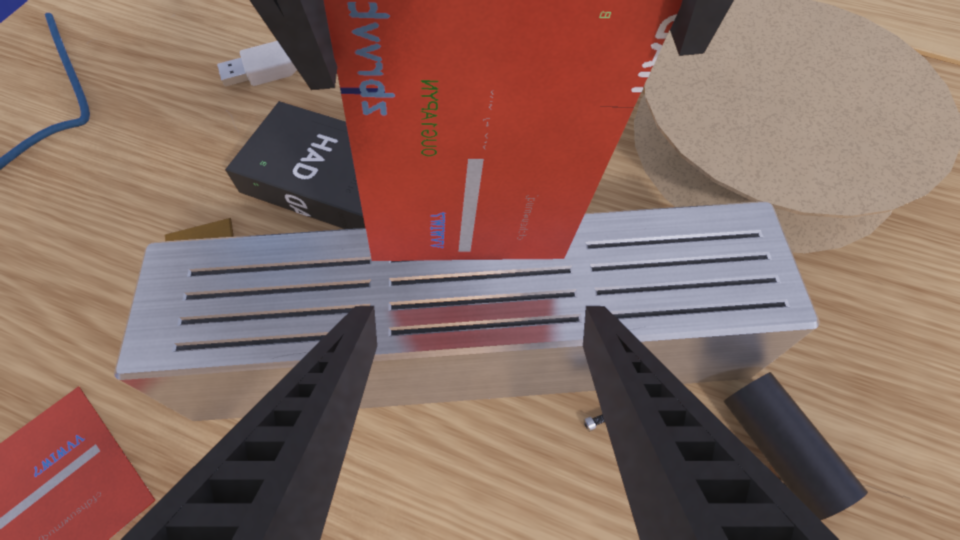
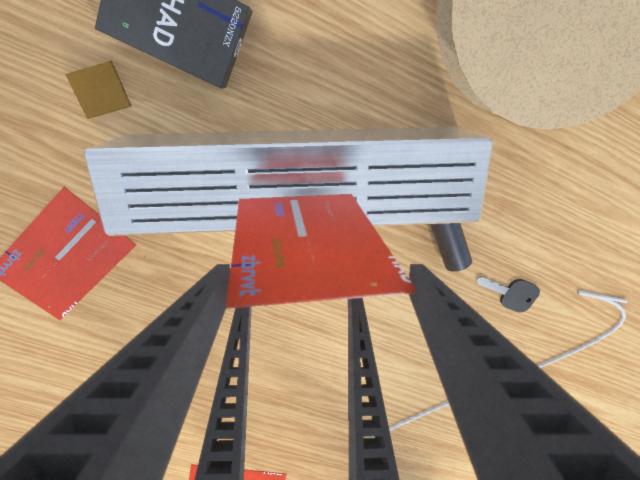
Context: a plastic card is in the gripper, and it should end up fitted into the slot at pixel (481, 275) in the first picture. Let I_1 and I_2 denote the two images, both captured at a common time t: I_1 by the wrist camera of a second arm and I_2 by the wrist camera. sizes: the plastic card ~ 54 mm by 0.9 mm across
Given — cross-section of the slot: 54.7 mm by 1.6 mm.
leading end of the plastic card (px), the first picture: (469, 258)
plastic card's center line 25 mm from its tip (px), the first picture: (476, 210)
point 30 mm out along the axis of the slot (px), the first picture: (480, 219)
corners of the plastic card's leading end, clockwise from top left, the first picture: (376, 258), (559, 256), (559, 259), (376, 261)
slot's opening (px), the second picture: (302, 185)
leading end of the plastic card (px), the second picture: (296, 196)
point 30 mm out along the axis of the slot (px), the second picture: (303, 204)
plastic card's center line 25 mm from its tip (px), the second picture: (301, 216)
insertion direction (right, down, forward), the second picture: [-0.06, -0.40, 0.91]
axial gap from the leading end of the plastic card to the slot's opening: 13 mm
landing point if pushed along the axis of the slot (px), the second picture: (296, 189)
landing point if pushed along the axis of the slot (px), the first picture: (470, 281)

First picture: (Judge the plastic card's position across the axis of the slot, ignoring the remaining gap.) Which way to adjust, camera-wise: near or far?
Far.

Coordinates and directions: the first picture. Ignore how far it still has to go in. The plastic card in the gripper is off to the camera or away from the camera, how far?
To the camera, 2 mm.

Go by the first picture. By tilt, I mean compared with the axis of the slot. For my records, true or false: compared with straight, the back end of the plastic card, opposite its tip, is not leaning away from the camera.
True

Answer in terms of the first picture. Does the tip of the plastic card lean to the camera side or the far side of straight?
It leans to the far side, by 2°.

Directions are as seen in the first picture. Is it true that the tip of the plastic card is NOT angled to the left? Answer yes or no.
no

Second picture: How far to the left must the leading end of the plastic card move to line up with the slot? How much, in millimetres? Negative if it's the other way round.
-3

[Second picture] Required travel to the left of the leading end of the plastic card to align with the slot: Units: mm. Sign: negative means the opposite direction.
-3

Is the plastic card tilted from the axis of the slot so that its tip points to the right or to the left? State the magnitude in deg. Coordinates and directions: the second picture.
5° left

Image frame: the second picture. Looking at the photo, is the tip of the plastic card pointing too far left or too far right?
It's pointing too far left.
